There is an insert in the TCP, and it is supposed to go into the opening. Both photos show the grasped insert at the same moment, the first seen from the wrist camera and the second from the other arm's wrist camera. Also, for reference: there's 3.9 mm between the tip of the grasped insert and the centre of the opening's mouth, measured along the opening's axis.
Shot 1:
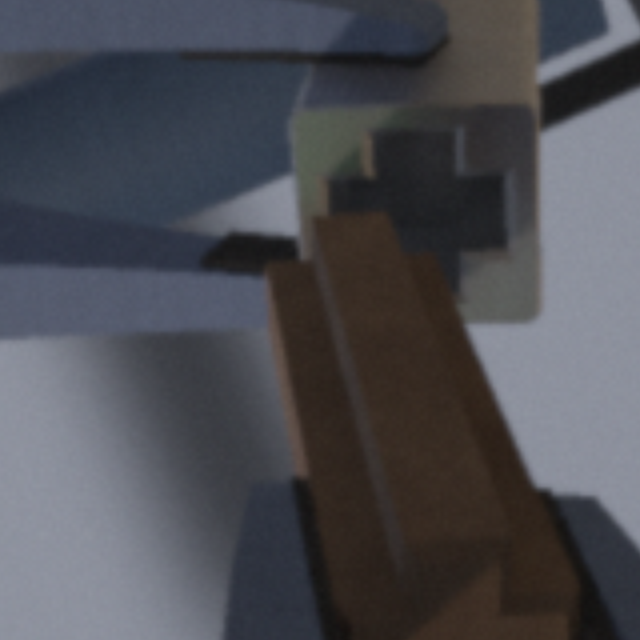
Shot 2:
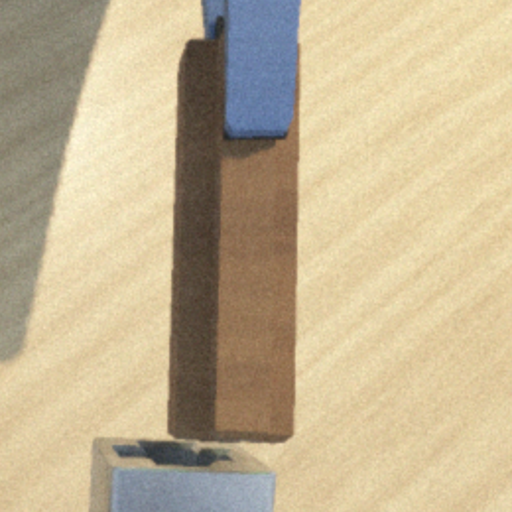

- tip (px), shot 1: (348, 286)
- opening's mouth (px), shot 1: (416, 218)
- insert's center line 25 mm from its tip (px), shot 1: (379, 388)
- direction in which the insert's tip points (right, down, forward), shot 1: [0.02, -0.41, 0.91]
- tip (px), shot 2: (228, 440)
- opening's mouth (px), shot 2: (177, 452)
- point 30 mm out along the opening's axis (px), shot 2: (187, 282)
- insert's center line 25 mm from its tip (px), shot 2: (231, 294)
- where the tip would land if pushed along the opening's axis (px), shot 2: (226, 463)
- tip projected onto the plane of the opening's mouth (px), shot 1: (351, 272)
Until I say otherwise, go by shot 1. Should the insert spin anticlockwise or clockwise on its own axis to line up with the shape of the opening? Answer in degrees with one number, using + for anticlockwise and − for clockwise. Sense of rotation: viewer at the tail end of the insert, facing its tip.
3
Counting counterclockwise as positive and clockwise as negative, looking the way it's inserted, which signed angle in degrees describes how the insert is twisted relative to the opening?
-3°
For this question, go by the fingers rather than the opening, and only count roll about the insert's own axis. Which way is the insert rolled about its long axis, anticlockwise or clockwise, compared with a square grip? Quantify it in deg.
7° anticlockwise
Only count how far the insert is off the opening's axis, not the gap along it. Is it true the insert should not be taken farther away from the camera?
Yes
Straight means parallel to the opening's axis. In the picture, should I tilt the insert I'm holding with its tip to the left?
No
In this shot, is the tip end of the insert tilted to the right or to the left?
It's tilted to the left.
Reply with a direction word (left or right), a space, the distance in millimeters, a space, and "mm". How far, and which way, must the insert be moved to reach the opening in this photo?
right 6 mm
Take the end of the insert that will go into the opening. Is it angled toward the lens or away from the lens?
Away from the lens
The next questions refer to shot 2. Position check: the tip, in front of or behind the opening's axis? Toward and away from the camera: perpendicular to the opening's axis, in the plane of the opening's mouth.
in front
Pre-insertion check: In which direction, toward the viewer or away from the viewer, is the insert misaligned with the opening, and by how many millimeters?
Toward the viewer, 6 mm
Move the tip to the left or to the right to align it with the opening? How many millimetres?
8 mm left
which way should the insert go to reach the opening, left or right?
left
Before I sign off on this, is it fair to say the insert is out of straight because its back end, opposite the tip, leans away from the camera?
Yes
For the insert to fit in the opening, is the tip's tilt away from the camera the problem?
No
